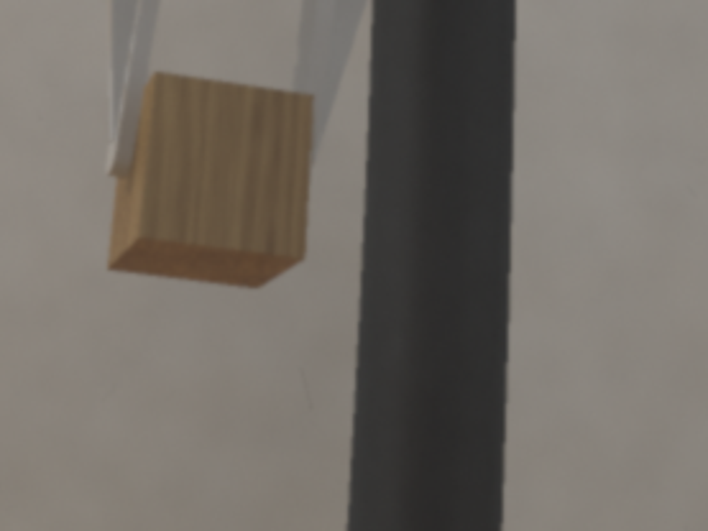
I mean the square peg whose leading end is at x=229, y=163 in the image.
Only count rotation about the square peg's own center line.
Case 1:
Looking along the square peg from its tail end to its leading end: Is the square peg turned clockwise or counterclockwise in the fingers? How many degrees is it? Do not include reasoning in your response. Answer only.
4 degrees clockwise
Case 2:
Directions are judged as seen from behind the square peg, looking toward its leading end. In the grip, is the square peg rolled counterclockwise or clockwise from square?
clockwise
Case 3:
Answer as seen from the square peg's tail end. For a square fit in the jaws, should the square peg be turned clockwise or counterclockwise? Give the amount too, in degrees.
4 degrees counterclockwise
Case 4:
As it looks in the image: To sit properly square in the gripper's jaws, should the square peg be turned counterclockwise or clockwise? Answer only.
clockwise
